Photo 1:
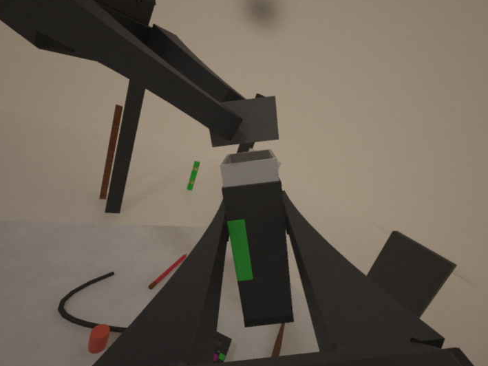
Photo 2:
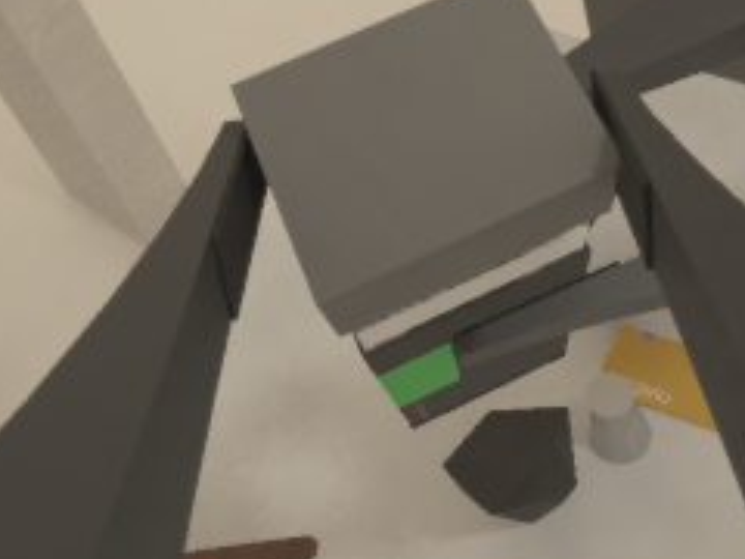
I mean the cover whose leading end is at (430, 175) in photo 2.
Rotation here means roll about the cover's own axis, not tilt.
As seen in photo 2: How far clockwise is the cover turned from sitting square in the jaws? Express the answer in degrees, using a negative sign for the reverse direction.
-18
